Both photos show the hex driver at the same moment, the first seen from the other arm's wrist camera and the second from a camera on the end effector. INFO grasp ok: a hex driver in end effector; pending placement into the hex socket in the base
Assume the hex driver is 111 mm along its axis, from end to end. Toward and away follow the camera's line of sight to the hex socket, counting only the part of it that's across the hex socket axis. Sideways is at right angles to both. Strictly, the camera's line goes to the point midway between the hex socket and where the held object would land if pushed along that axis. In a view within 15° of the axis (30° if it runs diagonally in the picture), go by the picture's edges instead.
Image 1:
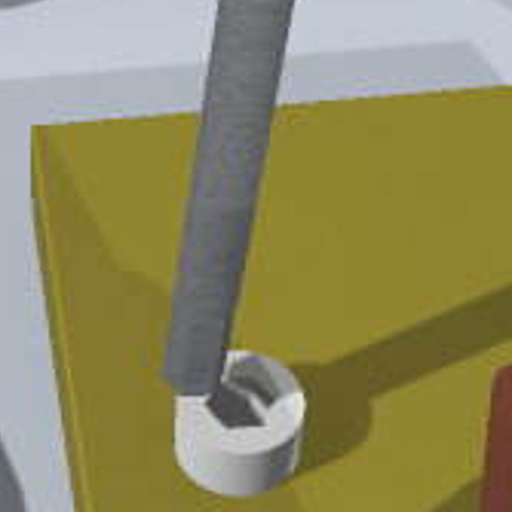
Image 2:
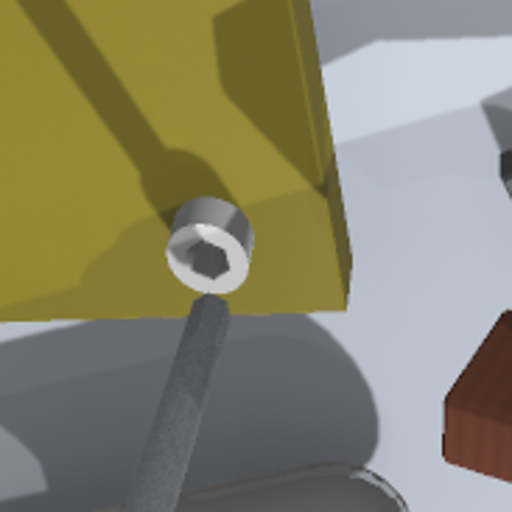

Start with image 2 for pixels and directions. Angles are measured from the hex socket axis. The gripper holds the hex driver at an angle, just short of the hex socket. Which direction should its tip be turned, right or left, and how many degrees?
Left, 2.7 degrees

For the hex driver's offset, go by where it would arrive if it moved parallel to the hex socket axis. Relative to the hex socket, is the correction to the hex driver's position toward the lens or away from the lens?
Toward the lens

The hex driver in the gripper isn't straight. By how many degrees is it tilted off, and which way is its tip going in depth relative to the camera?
3.1°, tip away from the camera

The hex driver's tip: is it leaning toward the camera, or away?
away

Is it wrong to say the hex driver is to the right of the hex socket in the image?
No

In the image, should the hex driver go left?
Yes

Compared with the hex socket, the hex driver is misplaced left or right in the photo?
Right
